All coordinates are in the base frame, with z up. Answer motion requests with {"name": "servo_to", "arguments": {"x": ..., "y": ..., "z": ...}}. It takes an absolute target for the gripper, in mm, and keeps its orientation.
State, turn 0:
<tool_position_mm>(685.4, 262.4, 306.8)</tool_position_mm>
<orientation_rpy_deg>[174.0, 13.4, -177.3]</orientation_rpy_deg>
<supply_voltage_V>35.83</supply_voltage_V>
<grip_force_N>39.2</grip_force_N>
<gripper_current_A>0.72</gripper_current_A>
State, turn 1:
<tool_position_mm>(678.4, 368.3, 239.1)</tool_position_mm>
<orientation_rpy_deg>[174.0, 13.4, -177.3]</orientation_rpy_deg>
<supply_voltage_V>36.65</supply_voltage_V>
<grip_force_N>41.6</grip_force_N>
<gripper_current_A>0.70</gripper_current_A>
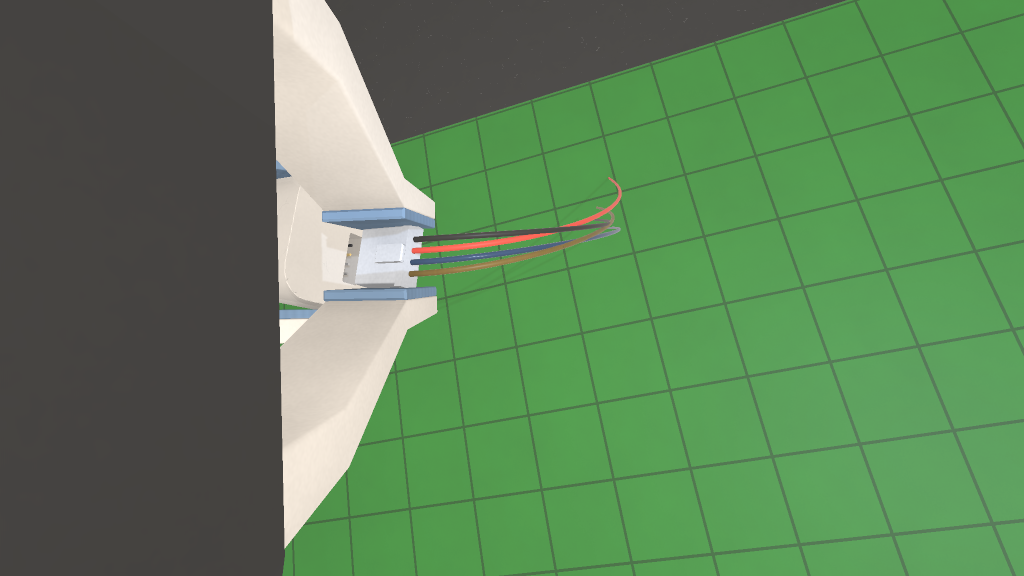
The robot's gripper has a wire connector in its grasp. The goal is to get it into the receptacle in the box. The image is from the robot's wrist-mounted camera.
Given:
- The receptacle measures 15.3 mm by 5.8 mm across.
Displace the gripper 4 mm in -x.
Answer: {"name": "servo_to", "arguments": {"x": 674.4, "y": 368.3, "z": 239.1}}
